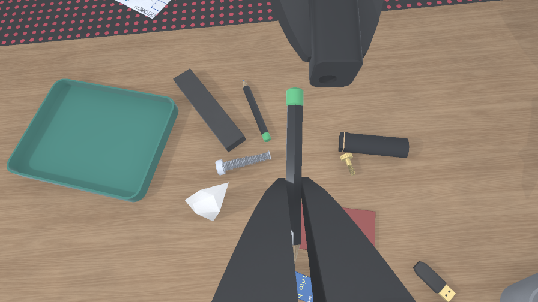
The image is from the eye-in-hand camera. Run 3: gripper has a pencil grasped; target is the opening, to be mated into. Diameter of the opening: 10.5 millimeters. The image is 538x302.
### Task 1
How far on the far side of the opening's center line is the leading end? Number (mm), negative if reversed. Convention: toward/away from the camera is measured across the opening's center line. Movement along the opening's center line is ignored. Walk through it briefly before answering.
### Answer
Leading end at x=295, y=89, opening at x=327, y=79
Gap along the axis ≈ 3.2 mm
Pushed straight in, it lands at x=294, y=84
Its miss has a component of 2.9 px away from the camera
Scale that way ≈ 0.77 px/mm
Offset = 2.9 / 0.77 = 3.8 mm
=> +3.8
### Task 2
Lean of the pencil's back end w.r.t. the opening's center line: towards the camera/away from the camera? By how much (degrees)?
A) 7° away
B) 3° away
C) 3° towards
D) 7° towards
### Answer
A
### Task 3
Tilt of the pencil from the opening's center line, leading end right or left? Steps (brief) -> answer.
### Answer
Leading end at x=295, y=89
50 mm back along its center line: x=293, y=176
If it were straight, that would be at x=297, y=175
The difference has a component of 4.0 px left
At about 1.82 px/mm, that's 4.0 / 1.82 = 2.2 mm
Its back end leans asin(2.2 / 50) = 3° that way, so its leading end points right
=> right
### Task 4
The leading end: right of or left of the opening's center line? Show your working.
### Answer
Leading end at x=295, y=89, opening at x=327, y=79
Gap along the axis ≈ 3.2 mm
Pushed straight in, it lands at x=294, y=84
Its miss has a component of 32.9 px left
Scale that way ≈ 1.77 px/mm
Offset = 32.9 / 1.77 = 18.6 mm
=> left
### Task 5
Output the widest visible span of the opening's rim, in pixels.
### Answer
19 px
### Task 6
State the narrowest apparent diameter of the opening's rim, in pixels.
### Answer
8 px
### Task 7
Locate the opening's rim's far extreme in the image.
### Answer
x=327, y=83
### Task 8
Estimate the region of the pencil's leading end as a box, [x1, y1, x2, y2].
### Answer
[288, 87, 301, 91]
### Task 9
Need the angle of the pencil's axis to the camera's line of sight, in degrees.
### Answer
73°
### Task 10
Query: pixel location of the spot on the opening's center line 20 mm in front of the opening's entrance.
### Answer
x=329, y=113
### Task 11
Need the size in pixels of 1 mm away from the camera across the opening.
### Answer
0.8
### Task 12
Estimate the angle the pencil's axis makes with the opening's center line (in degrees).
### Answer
7°
